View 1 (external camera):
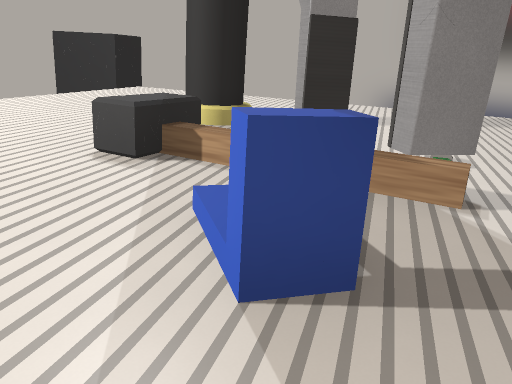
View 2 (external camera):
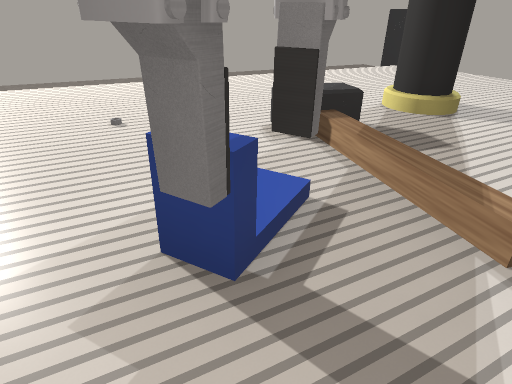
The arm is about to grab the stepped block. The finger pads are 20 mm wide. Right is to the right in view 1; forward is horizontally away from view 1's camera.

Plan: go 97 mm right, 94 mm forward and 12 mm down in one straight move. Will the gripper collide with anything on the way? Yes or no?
No
